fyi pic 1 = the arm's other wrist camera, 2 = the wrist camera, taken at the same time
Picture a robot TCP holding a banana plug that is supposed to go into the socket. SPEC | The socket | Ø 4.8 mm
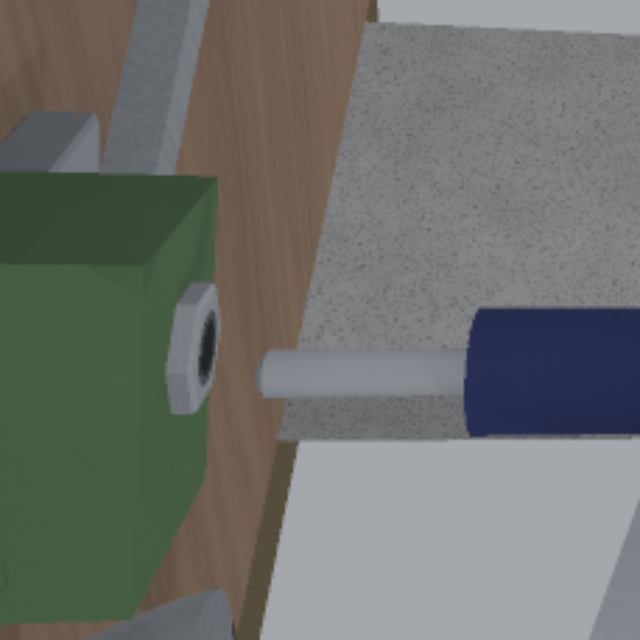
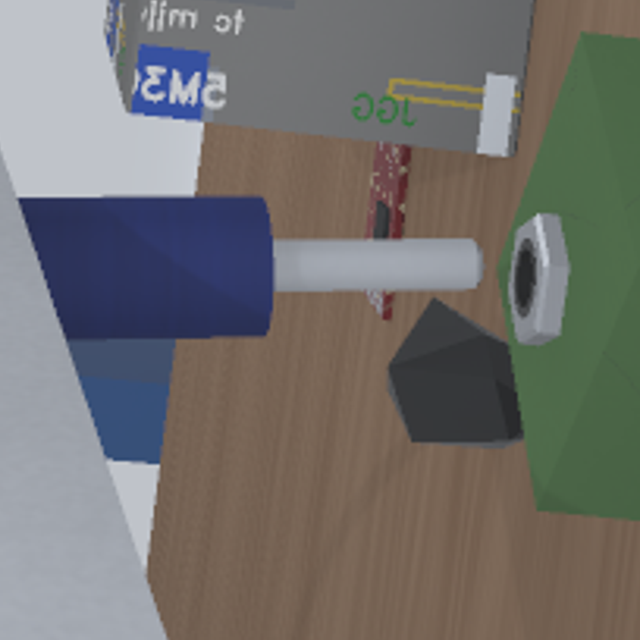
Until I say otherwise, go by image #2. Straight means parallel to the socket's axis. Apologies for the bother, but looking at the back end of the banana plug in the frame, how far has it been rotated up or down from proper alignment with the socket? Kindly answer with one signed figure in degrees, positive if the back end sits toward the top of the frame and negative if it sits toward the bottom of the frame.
-6°

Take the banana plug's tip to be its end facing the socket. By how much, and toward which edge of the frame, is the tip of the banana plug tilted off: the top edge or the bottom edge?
6° toward the top edge

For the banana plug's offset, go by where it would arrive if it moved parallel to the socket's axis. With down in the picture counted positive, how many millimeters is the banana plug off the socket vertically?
-0.7 mm

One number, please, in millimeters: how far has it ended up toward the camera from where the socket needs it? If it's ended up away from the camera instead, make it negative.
+2.0 mm

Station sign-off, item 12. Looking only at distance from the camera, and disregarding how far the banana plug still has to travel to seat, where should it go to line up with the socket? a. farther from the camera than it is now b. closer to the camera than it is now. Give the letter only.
a

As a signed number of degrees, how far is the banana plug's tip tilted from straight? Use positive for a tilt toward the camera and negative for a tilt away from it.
-2°

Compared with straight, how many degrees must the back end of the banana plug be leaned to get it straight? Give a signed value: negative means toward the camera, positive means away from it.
+2°
